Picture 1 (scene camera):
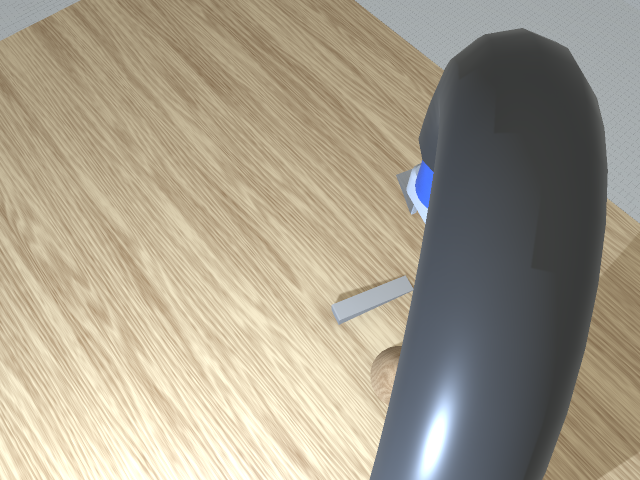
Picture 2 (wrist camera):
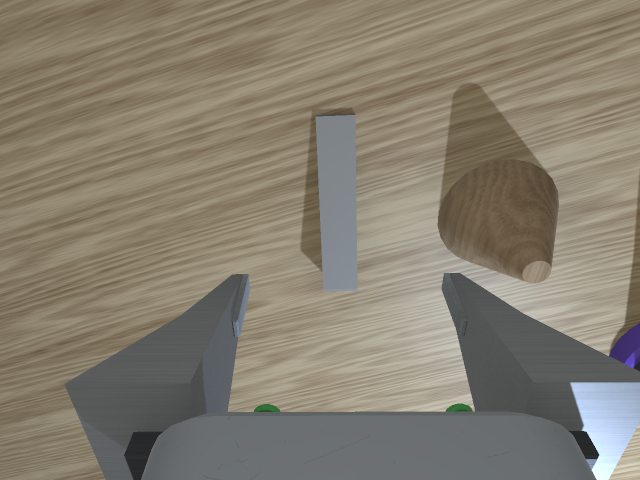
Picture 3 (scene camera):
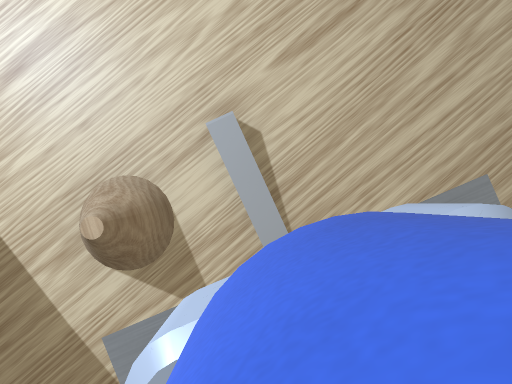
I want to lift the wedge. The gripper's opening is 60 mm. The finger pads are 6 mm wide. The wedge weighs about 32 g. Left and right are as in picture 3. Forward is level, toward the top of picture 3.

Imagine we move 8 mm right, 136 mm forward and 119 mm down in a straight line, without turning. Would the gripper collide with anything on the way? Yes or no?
No
